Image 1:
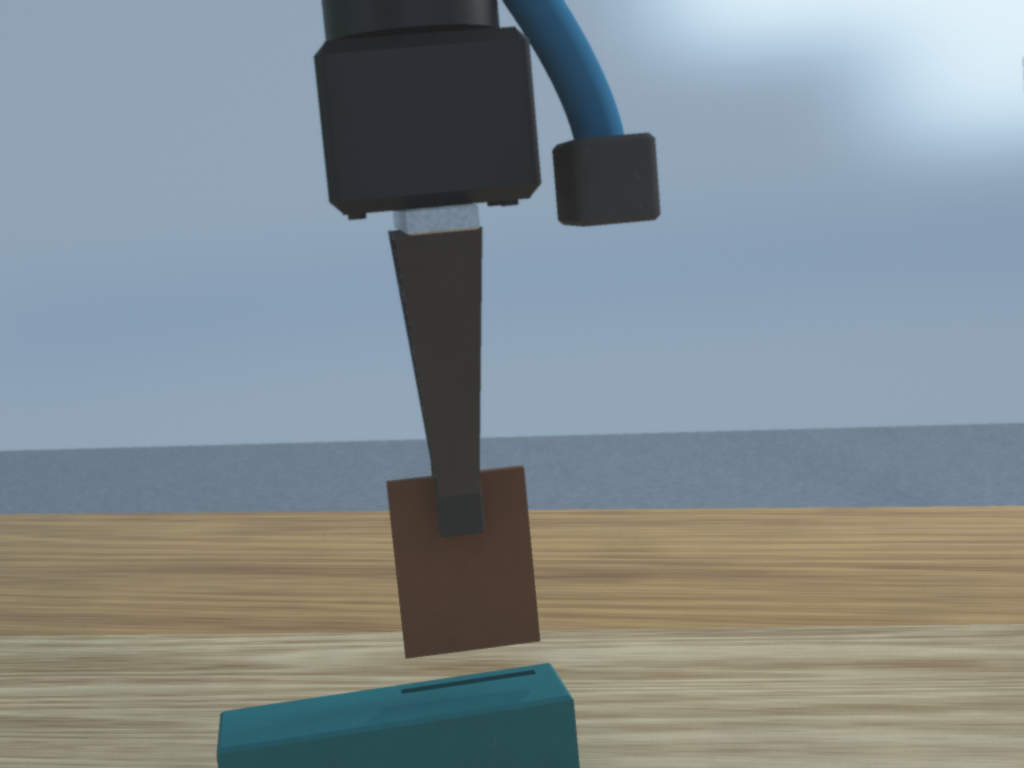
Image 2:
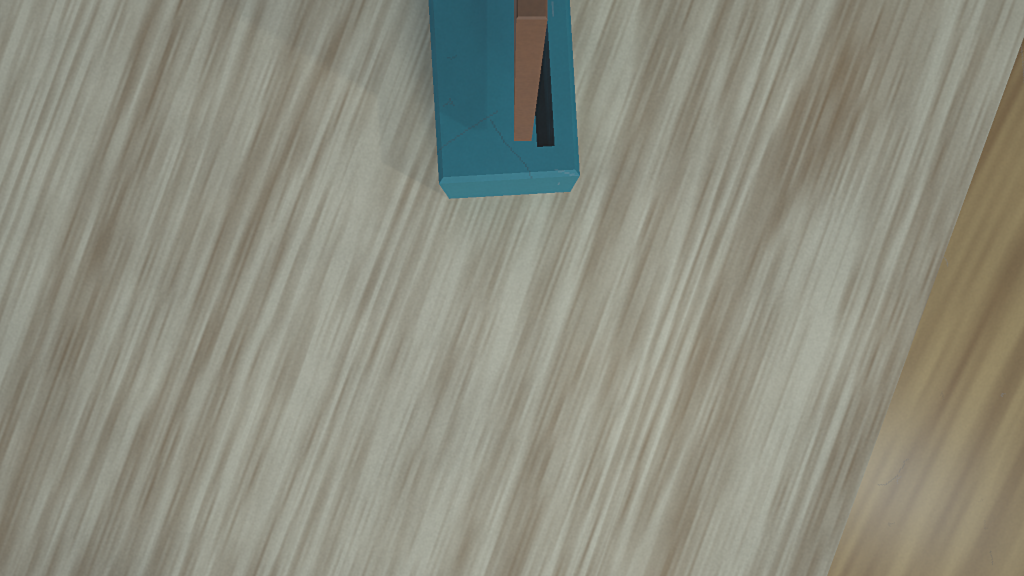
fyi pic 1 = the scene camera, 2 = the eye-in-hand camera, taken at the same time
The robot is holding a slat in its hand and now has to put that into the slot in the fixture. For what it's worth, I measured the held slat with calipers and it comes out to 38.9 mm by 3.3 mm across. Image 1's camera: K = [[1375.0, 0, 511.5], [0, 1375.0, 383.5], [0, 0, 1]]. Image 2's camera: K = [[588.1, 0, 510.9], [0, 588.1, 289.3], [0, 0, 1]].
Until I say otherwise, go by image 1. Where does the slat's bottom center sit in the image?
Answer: (472, 648)
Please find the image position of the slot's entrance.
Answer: (468, 681)
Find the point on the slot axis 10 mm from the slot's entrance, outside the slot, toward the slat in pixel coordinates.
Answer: (465, 648)
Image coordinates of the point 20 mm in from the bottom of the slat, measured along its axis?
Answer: (465, 581)
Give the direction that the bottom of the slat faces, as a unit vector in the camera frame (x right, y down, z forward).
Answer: [0.09, 0.99, 0.14]
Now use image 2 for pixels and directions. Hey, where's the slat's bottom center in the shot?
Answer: (522, 41)
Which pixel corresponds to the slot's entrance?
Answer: (540, 54)
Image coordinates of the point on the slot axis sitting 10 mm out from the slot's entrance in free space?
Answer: (543, 34)
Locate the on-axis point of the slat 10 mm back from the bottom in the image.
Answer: (523, 17)
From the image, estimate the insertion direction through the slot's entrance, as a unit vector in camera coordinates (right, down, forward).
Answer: [0.00, 0.00, 1.00]
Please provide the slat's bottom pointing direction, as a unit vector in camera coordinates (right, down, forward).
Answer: [0.00, 0.00, 1.00]
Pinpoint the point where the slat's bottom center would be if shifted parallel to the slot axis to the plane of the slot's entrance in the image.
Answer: (521, 63)
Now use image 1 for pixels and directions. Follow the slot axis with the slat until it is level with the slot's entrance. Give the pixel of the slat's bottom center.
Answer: (476, 685)
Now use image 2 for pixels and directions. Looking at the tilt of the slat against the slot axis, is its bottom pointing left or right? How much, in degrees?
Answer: 0°
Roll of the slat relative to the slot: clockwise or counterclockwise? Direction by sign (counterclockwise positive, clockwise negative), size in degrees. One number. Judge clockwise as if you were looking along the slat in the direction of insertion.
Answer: -3
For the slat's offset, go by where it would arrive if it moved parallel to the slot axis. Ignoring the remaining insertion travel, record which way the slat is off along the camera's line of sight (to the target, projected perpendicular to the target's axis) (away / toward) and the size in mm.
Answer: Toward, 2 mm
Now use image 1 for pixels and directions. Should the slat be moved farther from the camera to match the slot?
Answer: Yes
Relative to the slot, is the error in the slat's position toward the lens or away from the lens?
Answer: Toward the lens
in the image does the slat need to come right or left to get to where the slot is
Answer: left
